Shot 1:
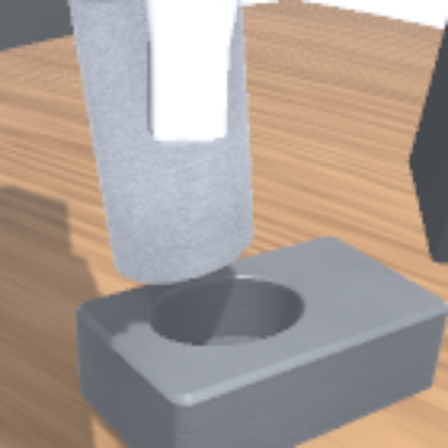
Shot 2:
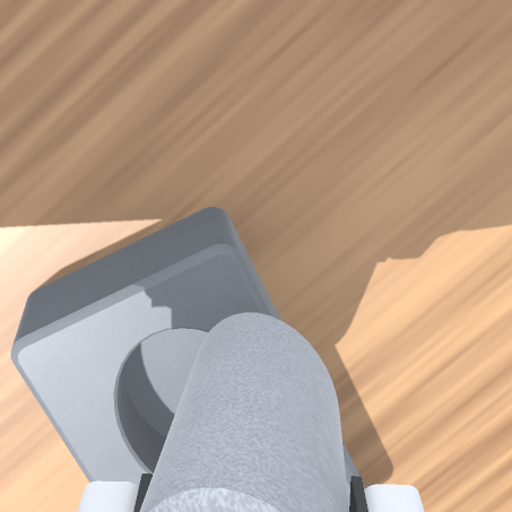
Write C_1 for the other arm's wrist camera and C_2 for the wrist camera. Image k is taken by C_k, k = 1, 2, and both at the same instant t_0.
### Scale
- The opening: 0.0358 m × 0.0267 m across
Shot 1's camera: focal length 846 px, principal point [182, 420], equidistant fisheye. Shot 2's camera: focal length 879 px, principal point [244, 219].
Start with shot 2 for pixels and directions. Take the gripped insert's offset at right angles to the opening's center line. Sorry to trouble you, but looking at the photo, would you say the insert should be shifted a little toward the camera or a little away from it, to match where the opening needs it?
away

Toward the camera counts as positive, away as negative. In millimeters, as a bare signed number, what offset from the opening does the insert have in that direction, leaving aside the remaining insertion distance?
6.0

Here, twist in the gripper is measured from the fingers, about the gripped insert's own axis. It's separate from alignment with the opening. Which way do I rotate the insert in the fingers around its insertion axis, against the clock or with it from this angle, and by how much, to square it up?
With the clock, 21°

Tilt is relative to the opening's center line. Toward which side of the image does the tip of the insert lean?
Right

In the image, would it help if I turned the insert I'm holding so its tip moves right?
No

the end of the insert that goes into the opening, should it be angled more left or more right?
left

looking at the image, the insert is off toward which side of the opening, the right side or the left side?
the right side

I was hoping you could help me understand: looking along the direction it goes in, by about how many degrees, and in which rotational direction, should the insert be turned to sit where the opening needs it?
5° counterclockwise

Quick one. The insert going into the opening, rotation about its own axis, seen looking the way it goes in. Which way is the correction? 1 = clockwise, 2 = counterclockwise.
2

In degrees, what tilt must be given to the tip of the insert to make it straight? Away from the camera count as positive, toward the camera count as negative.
-9°
